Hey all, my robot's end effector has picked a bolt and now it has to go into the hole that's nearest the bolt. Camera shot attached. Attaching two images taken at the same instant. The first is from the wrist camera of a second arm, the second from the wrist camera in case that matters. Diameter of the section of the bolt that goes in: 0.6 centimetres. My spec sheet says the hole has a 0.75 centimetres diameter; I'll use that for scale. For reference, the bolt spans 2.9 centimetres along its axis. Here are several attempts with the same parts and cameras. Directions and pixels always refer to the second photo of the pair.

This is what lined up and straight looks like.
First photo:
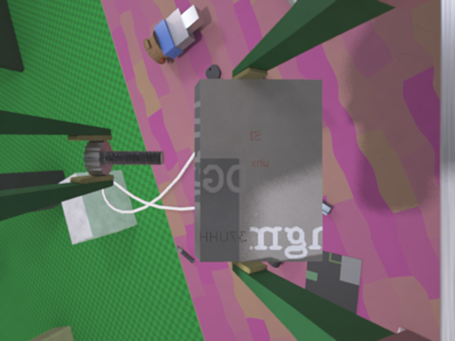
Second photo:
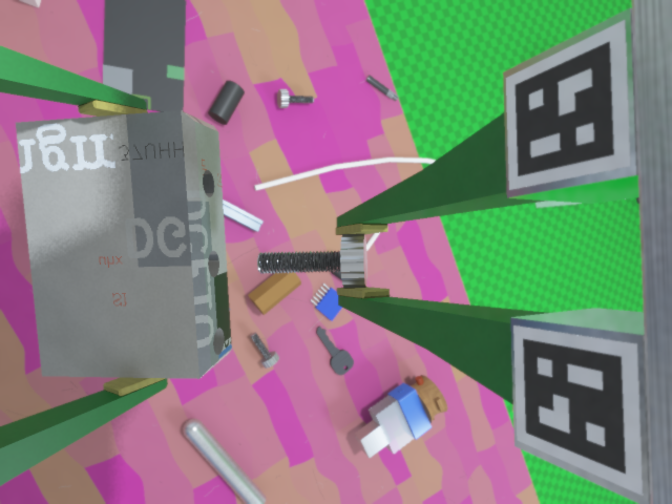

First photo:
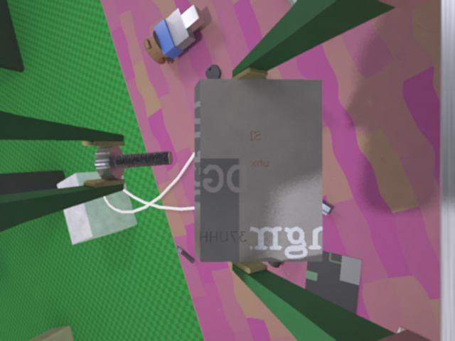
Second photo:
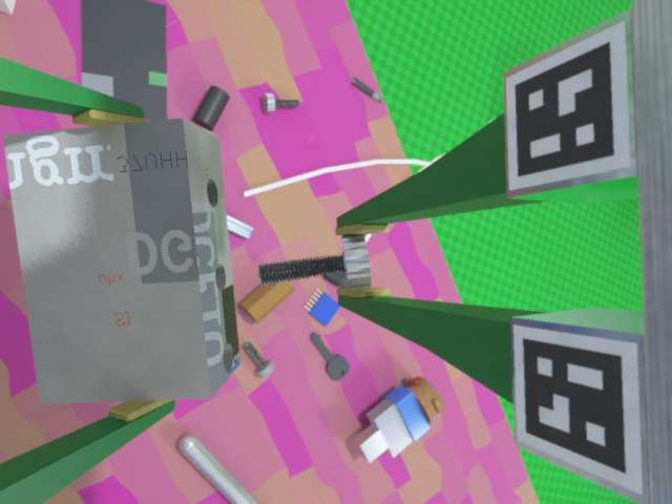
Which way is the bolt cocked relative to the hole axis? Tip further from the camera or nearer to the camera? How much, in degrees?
nearer, 5°

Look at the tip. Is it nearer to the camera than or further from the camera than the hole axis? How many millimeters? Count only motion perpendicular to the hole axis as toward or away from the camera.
further, 1.2 mm

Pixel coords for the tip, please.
(260, 275)

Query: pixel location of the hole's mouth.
(220, 277)

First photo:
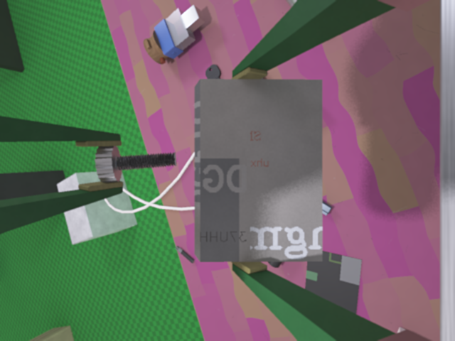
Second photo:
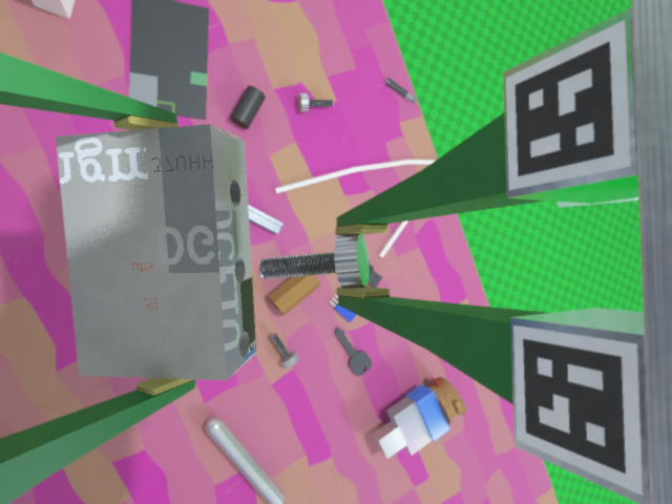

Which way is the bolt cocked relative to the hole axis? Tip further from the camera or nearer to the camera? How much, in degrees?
further, 6°

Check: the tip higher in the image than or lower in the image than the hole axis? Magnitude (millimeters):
higher, 0.2 mm

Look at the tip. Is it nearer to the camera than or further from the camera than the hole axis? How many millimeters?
nearer, 1.9 mm

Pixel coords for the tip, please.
(263, 268)

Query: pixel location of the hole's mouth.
(240, 270)

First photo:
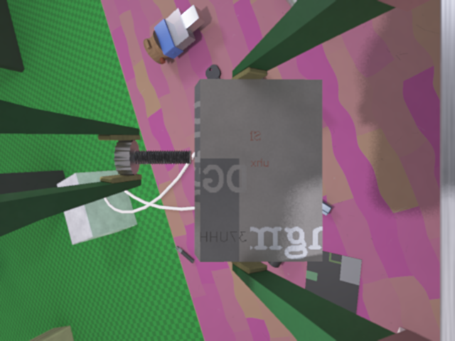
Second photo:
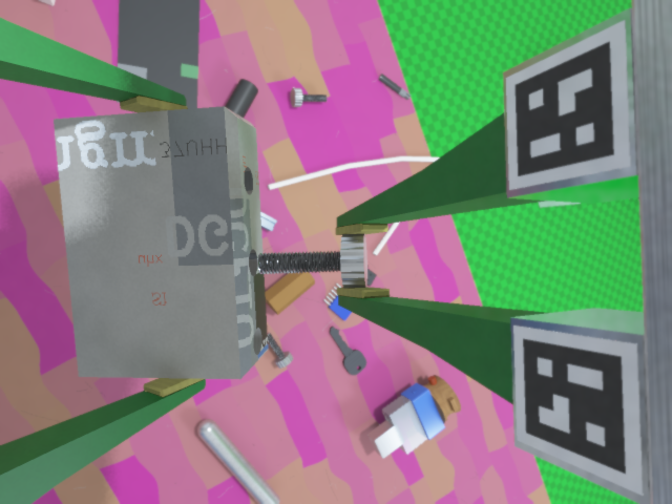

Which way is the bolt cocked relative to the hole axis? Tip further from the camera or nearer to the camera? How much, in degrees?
0°

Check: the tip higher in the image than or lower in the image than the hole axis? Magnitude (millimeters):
lower, 0.3 mm

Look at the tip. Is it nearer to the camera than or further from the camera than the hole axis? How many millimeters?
further, 0.3 mm

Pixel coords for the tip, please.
(260, 263)

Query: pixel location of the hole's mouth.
(253, 262)

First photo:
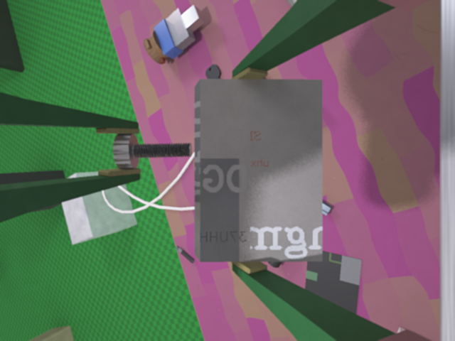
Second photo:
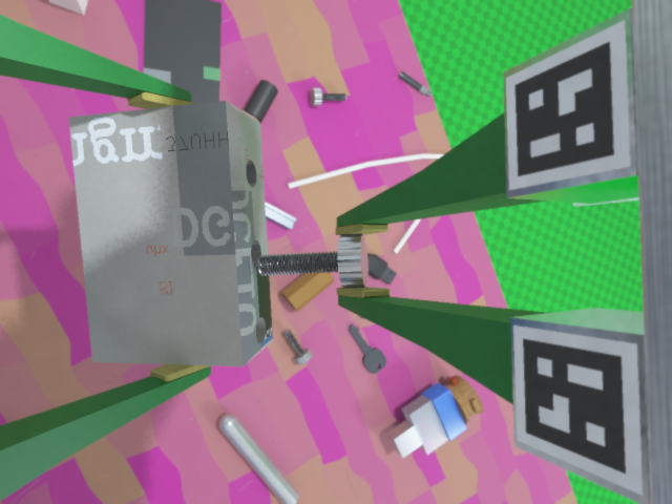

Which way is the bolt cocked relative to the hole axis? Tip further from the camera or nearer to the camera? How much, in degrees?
0°

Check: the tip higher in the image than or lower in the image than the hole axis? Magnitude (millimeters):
lower, 3.4 mm

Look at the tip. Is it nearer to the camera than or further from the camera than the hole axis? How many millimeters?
nearer, 0.7 mm

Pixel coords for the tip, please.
(261, 265)

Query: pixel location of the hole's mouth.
(256, 253)

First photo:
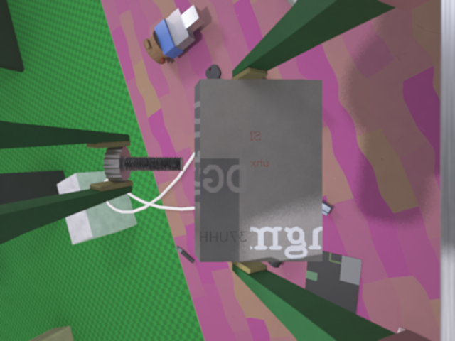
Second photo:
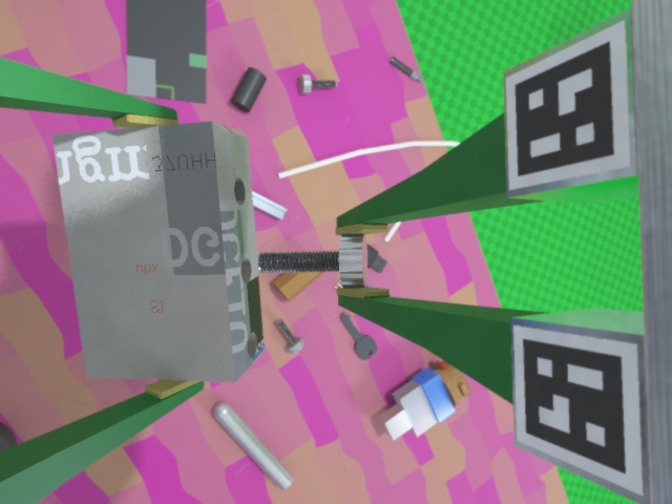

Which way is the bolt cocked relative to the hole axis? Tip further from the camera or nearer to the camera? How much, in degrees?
nearer, 1°

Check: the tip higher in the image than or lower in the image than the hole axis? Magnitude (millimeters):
higher, 2.1 mm

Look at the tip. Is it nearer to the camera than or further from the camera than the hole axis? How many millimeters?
nearer, 2.1 mm

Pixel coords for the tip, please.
(261, 262)

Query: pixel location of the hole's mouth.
(246, 270)
